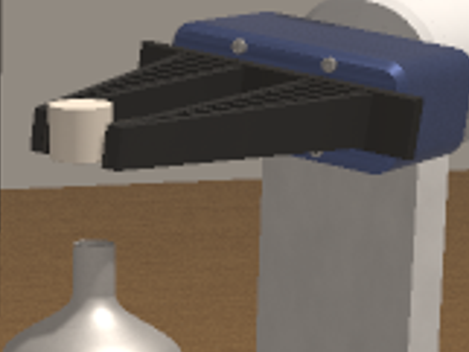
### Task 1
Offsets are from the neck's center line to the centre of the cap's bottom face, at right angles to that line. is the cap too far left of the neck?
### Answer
yes
